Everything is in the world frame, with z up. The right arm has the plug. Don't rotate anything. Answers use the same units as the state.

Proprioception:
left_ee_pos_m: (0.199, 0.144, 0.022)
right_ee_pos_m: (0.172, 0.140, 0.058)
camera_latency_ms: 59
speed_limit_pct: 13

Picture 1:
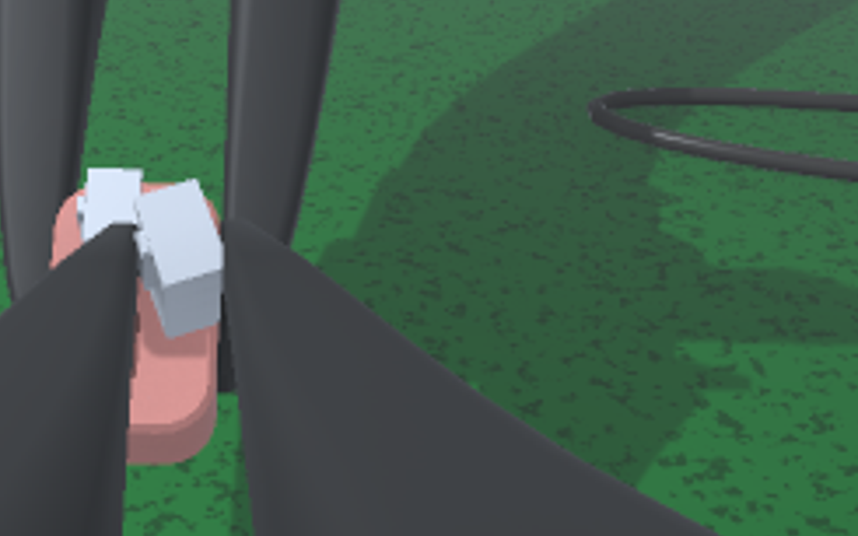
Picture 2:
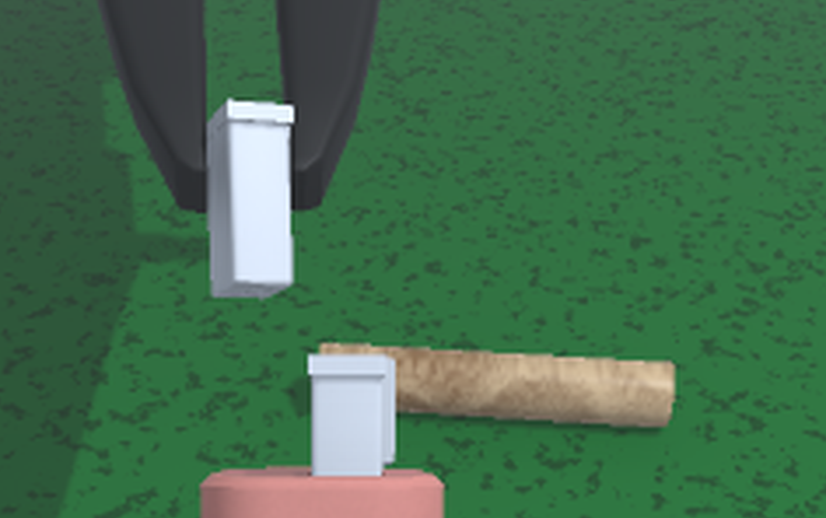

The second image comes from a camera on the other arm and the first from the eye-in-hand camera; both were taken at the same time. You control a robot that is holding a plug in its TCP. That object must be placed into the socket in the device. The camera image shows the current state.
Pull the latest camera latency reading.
59 ms
